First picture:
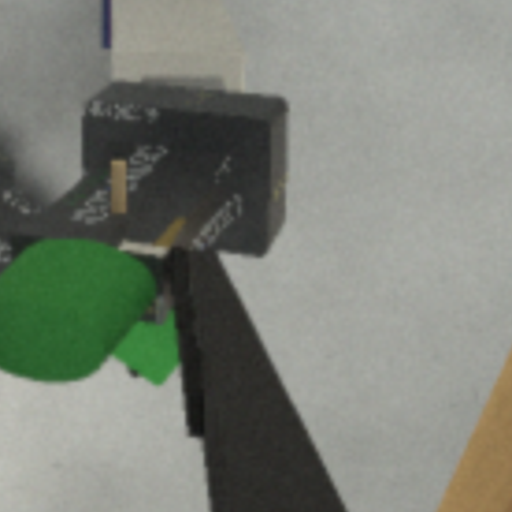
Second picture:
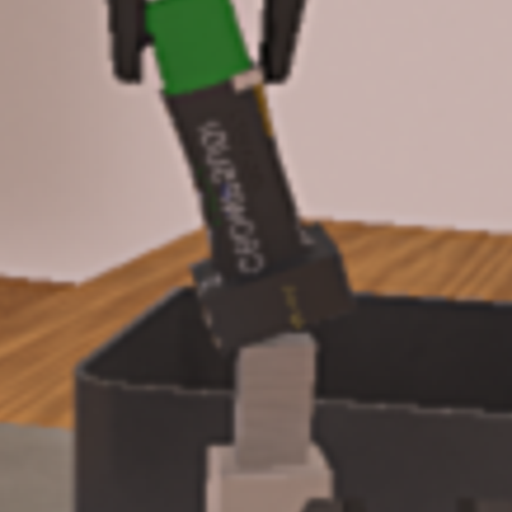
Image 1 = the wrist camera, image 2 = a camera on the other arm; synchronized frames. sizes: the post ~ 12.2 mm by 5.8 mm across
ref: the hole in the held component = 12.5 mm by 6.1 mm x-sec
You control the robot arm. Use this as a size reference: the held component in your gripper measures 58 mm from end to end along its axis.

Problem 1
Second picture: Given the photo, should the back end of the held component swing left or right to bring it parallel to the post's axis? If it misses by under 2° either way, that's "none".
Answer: right

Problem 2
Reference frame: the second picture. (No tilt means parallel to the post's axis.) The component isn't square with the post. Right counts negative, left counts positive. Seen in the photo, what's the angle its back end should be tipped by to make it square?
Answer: -18.8°

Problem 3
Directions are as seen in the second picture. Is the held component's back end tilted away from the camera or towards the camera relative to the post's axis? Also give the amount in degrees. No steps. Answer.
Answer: towards, 4.2°
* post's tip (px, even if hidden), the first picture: (191, 140)
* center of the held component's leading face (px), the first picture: (195, 152)
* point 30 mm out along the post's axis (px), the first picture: (211, 224)
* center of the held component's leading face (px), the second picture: (280, 314)
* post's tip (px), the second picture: (277, 340)
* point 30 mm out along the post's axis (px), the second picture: (288, 171)
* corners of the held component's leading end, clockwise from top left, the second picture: (205, 319), (334, 275), (358, 309), (222, 356)
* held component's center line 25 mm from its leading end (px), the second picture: (239, 181)
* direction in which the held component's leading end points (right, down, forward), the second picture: [0.27, 0.91, 0.30]
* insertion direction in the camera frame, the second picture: [-0.06, 0.97, 0.25]
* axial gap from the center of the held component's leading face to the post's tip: 4.7 mm
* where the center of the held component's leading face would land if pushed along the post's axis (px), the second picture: (278, 340)
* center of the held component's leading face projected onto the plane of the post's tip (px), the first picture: (192, 140)

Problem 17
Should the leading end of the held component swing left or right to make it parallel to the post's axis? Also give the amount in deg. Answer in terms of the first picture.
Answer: left, 18.6°
